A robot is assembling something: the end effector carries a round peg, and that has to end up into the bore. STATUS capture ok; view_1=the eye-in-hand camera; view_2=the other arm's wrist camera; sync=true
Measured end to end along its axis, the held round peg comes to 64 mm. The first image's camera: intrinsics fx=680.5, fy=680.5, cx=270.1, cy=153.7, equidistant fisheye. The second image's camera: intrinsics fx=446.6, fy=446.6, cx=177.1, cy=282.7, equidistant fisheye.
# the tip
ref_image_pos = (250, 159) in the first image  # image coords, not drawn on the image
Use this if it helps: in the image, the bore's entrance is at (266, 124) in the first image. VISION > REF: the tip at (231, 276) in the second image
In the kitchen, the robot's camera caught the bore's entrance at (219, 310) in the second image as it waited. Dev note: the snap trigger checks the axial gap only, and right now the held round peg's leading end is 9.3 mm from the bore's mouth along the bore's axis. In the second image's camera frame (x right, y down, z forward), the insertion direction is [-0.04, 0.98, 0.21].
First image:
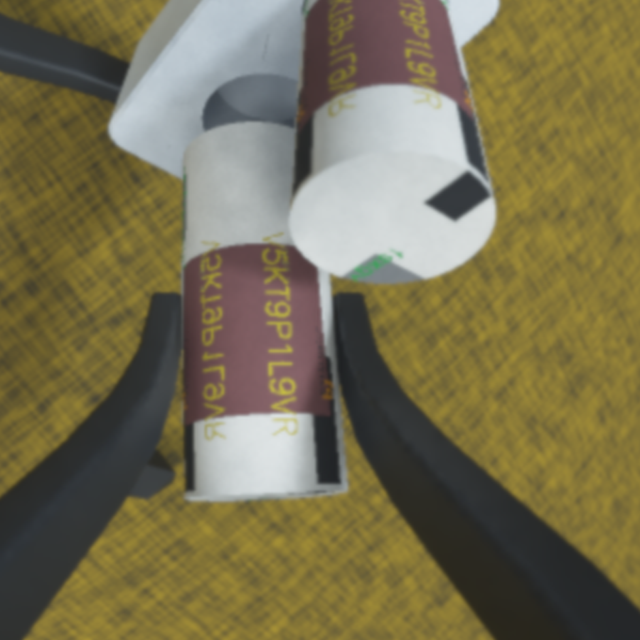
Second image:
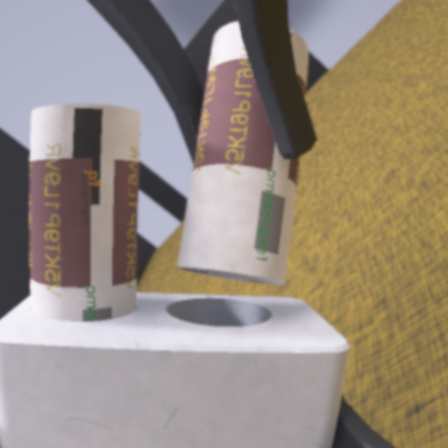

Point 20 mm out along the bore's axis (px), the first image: (258, 197)
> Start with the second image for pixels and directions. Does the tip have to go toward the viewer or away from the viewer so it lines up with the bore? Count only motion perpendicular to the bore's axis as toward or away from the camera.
Away
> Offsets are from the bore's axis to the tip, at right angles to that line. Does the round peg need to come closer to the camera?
No.
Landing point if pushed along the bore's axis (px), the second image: (228, 312)
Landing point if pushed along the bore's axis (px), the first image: (254, 127)
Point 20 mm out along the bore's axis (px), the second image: (223, 231)
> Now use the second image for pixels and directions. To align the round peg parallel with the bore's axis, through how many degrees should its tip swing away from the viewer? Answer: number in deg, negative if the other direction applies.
14
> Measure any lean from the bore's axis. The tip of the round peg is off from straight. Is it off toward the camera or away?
toward
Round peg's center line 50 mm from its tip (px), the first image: (262, 414)
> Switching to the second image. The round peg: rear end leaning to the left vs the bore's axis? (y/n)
No
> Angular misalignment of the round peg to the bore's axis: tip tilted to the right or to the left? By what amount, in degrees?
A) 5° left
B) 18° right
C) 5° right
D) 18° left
A
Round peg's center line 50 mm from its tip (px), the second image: (255, 91)
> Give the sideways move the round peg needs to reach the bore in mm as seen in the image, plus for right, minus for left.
-2.4 mm
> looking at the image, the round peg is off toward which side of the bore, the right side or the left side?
the right side
